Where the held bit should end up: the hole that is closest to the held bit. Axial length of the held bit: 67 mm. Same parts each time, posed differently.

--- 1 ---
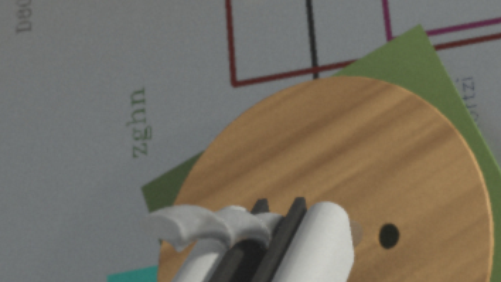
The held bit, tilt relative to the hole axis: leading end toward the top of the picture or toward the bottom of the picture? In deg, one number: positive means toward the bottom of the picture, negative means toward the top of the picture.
0
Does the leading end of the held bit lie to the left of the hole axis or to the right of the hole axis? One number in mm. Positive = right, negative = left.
0.0
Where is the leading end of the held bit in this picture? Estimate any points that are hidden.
(351, 234)

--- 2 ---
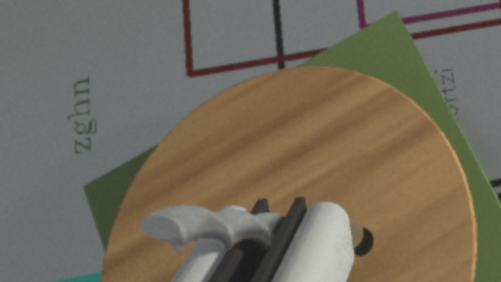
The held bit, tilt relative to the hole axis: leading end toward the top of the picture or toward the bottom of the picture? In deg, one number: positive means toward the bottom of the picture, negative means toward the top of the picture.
+1
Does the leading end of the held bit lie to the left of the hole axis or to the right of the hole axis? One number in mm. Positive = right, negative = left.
+0.7
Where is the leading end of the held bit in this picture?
(351, 234)

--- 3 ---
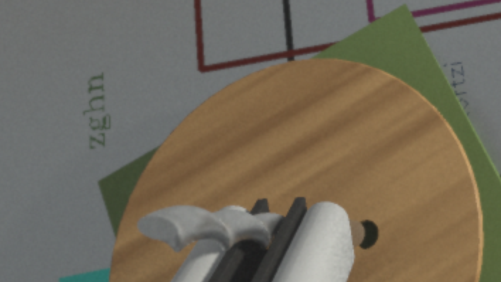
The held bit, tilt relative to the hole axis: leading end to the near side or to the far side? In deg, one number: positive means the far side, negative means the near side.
0
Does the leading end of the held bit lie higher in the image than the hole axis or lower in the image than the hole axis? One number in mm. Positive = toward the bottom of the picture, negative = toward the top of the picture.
+0.1
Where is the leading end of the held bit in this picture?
(352, 234)

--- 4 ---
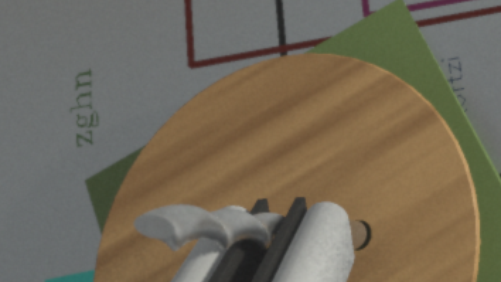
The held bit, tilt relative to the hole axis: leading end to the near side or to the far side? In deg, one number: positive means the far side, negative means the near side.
-1
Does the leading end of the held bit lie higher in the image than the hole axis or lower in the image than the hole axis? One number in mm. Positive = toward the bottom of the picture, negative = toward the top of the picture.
0.0
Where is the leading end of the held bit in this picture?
(354, 235)

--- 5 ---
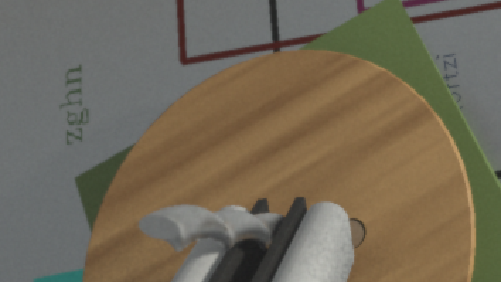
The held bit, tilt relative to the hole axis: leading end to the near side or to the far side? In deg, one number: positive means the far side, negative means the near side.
0
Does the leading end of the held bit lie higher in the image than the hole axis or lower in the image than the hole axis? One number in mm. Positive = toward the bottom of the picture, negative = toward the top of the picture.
+0.2
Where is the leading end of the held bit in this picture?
(351, 234)

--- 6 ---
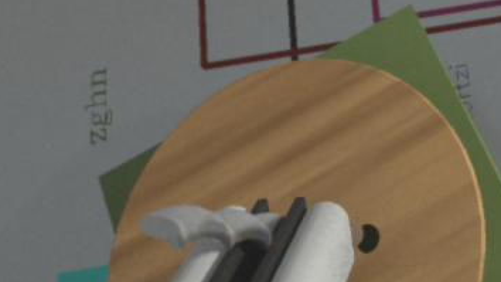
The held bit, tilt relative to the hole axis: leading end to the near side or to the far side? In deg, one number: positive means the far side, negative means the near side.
0
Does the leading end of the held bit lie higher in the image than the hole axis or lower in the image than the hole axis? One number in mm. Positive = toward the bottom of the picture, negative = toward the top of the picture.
-0.6
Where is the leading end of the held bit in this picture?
(350, 234)
